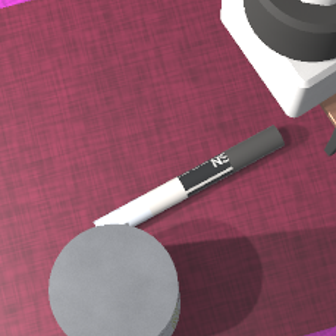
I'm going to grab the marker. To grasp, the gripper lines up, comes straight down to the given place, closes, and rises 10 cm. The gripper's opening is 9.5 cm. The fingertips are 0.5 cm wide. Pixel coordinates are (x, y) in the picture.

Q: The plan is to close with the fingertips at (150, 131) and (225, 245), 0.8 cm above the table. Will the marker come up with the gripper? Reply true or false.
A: true
